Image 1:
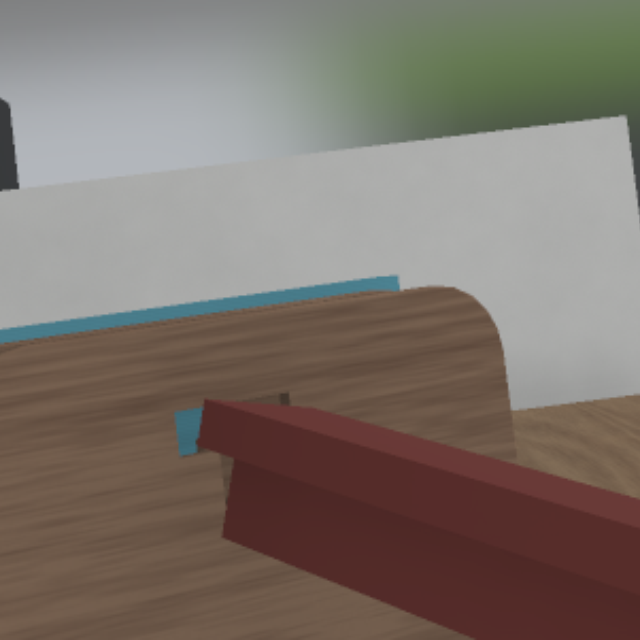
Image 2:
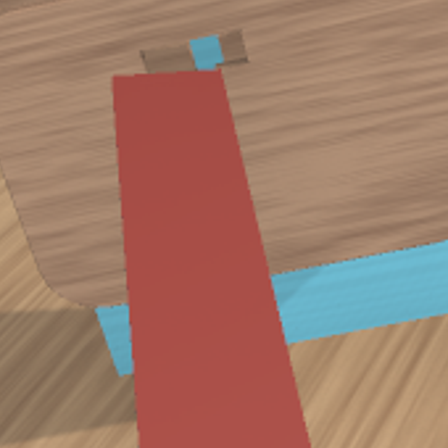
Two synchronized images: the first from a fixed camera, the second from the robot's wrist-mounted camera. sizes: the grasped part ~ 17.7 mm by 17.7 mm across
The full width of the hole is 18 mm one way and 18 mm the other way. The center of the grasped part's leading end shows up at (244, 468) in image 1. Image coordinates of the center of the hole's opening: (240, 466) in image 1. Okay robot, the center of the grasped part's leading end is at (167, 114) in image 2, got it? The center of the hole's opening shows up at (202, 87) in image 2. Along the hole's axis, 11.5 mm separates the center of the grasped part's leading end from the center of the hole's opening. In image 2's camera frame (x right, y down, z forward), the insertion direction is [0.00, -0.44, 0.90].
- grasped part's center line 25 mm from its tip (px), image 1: (361, 508)
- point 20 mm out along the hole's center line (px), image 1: (311, 473)
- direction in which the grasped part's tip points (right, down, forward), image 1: [-0.61, -0.05, 0.79]
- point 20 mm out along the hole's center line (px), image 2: (197, 136)
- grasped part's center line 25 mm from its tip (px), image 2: (181, 204)
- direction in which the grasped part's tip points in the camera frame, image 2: [-0.14, -0.55, 0.82]
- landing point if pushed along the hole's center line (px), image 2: (172, 87)
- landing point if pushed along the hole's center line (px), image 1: (205, 464)

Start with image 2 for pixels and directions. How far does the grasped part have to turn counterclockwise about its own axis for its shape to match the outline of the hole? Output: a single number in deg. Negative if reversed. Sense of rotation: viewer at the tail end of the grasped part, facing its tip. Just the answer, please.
13

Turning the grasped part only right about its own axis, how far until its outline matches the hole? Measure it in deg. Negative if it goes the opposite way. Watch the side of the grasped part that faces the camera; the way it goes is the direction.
-13

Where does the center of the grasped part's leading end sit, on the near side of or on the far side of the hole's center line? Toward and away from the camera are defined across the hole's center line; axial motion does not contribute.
far side

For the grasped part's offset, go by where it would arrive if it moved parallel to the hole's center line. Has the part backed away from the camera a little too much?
Yes

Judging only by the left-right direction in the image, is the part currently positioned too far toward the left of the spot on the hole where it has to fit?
Yes

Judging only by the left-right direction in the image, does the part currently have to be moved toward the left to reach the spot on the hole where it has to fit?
No

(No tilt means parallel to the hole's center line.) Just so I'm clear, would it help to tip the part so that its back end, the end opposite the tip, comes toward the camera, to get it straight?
Yes

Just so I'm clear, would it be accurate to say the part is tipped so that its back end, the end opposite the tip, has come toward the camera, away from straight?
No
